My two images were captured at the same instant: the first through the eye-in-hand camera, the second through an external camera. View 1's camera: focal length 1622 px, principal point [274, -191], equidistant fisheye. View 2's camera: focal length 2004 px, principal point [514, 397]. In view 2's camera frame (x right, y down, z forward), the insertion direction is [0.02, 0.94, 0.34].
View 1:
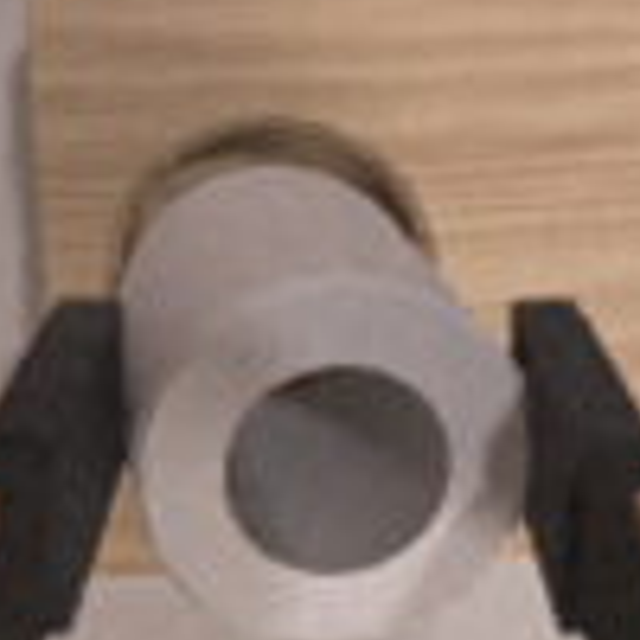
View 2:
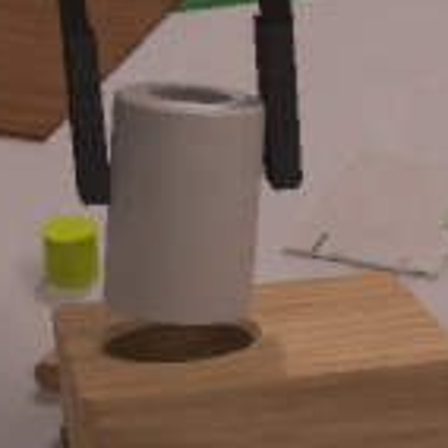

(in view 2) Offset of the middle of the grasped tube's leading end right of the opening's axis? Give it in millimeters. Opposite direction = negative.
0
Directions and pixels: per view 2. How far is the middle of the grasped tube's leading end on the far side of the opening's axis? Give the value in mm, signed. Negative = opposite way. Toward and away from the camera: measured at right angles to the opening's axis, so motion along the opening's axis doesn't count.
-2
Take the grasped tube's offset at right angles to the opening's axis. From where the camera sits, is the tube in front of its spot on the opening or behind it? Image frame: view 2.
in front
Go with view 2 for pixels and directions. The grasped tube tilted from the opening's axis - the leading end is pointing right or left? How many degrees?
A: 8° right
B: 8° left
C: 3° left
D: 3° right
B
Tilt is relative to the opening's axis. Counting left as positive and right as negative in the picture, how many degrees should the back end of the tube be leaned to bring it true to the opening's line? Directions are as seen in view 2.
8°
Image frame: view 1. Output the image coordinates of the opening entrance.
[271, 279]
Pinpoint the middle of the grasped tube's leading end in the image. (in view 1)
[271, 316]
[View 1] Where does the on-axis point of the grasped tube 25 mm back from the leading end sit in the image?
[297, 377]
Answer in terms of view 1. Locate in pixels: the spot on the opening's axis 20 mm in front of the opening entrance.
[266, 323]
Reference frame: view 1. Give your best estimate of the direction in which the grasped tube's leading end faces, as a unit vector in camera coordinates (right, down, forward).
[-0.11, 0.04, 0.99]
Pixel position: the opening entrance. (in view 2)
[178, 336]
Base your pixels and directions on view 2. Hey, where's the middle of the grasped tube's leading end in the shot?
[177, 303]
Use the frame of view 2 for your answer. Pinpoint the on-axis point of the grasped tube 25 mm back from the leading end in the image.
[183, 209]
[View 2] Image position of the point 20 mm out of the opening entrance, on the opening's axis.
[172, 262]
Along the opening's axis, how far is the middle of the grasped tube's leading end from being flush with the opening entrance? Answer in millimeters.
10 mm
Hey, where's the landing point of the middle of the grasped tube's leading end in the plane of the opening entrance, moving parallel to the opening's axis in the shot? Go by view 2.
[180, 339]
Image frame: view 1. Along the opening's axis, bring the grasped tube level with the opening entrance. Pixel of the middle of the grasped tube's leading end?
[273, 295]
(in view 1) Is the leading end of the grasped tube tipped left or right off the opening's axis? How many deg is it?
8° left
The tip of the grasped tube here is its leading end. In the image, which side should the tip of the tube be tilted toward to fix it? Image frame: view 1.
Right
